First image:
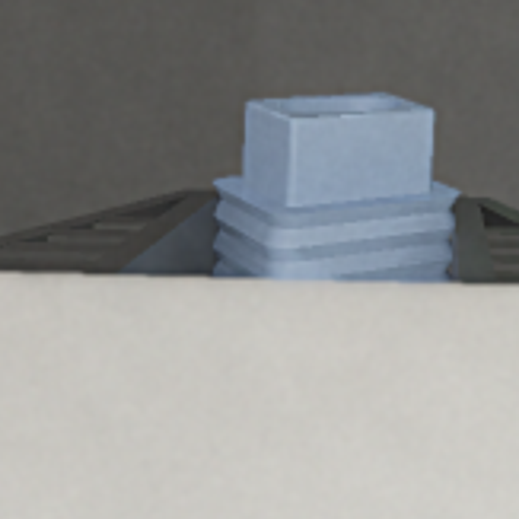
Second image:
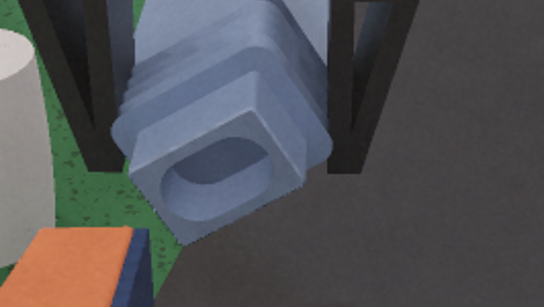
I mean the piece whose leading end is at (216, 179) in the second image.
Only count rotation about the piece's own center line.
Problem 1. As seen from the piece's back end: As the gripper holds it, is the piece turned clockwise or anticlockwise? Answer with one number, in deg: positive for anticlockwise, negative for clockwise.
-31
